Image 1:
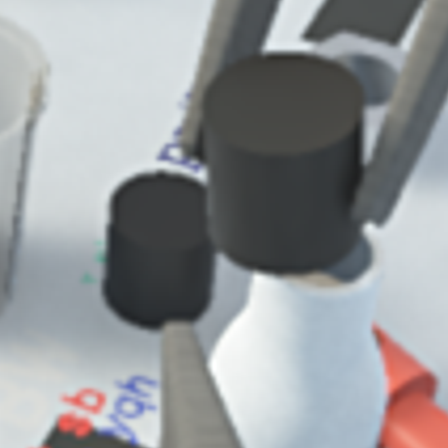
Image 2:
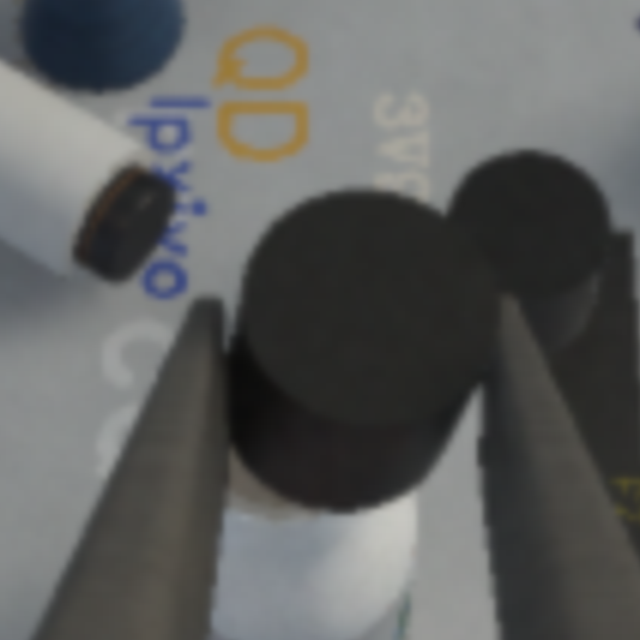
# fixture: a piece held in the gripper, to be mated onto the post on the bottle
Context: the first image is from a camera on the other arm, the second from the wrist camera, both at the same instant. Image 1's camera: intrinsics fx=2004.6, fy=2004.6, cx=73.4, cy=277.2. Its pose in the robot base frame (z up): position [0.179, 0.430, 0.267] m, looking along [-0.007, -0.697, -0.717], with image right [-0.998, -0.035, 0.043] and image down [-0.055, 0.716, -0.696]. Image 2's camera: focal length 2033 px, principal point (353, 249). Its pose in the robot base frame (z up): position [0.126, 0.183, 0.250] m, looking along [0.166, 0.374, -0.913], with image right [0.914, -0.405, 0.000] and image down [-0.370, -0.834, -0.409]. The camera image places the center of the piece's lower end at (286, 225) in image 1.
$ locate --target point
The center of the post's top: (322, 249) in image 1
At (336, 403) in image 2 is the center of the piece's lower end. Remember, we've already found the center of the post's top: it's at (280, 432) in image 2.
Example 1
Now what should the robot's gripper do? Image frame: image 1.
Swing the piece's back end 8° right, pivoting on its bottom. Move the piece 5.2 mm right. Then push it straight on.
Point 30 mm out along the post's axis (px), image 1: (354, 77)
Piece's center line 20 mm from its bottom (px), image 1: (283, 108)
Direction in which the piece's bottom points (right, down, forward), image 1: [0.09, 0.71, 0.69]
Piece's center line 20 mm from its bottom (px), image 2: (369, 310)
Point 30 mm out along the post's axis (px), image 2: (267, 303)
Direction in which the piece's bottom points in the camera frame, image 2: [-0.13, 0.44, 0.89]
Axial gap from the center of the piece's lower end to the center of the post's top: 3.6 mm
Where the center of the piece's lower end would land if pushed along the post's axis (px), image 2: (337, 416)
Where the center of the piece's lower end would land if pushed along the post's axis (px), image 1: (283, 244)
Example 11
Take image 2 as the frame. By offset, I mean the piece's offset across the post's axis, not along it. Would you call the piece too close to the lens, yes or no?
No
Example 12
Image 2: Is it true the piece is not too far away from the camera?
No
